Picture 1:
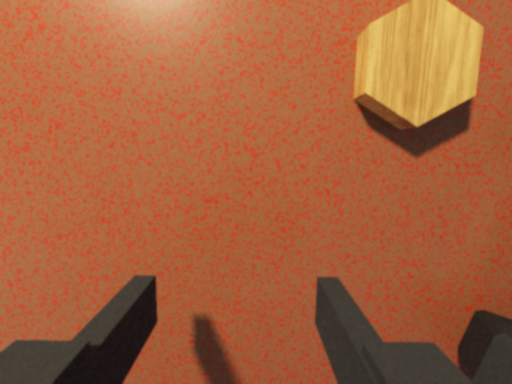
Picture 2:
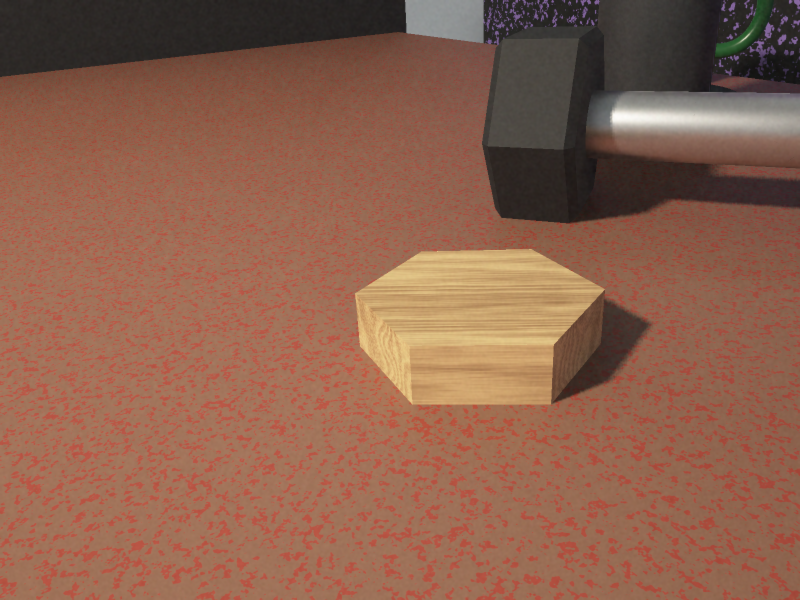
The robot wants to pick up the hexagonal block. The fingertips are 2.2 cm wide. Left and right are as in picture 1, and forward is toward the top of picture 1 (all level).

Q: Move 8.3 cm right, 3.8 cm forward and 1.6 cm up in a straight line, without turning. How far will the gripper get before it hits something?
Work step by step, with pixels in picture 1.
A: Path of the gripper's tip: (236, 298) to (453, 224)
Height above the table: 3.6 cm to 5.2 cm
Nothing is in the way.
Answer: All the way
